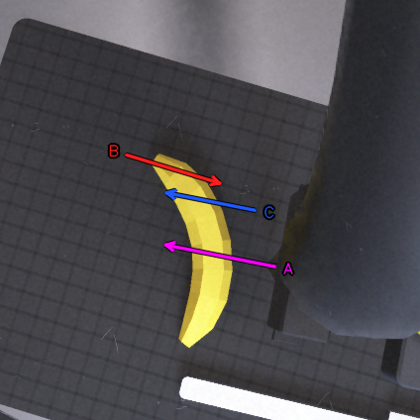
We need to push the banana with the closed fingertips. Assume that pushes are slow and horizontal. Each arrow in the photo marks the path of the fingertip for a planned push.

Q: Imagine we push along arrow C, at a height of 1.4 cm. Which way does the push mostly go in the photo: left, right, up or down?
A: left

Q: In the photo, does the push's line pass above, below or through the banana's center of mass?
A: Above it

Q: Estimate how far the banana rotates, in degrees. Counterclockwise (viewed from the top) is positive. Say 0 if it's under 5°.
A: 26
